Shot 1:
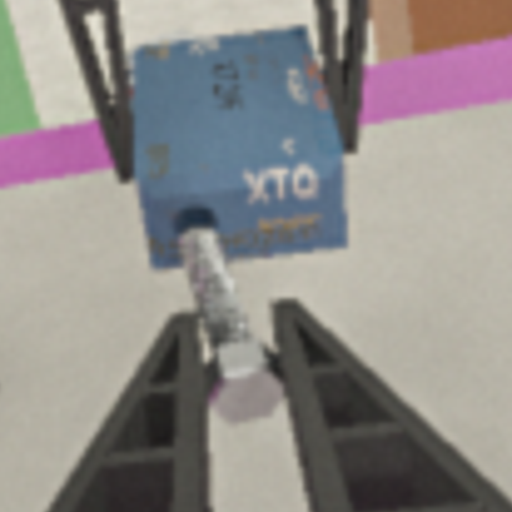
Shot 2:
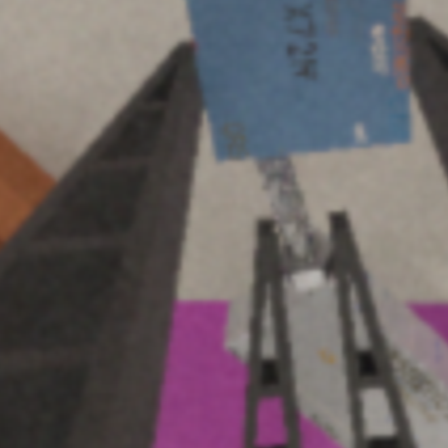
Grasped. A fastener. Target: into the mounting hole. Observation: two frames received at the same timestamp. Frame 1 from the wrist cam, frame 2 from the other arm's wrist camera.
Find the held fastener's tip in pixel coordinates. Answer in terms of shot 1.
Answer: (198, 242)
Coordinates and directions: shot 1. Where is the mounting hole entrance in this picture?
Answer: (195, 223)
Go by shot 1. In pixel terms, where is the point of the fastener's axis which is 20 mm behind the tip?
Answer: (229, 337)
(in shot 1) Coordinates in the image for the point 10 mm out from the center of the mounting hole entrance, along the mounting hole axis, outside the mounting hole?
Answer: (199, 268)
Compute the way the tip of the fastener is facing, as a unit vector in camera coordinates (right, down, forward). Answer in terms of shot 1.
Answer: [-0.17, -0.54, 0.82]
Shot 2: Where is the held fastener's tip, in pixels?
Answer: (269, 151)
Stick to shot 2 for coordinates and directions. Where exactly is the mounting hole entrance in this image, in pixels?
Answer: (265, 131)
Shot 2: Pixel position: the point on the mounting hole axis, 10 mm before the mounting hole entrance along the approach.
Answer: (271, 173)
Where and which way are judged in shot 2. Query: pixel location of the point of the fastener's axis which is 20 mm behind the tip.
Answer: (296, 229)
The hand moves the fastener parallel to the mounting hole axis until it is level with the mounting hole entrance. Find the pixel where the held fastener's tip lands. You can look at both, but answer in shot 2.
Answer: (266, 131)
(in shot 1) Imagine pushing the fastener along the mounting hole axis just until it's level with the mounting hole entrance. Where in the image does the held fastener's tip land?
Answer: (196, 222)
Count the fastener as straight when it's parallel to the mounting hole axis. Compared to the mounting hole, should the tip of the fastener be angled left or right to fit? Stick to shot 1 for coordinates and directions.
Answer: Right.
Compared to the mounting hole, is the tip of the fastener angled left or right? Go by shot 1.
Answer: Left.
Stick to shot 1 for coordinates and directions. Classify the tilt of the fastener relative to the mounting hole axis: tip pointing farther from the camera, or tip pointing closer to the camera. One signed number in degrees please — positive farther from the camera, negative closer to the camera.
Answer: 1
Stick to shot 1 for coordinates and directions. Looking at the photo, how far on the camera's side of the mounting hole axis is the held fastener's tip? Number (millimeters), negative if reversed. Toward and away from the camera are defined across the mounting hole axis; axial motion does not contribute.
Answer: 0
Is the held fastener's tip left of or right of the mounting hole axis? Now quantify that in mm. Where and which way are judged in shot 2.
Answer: 0 mm
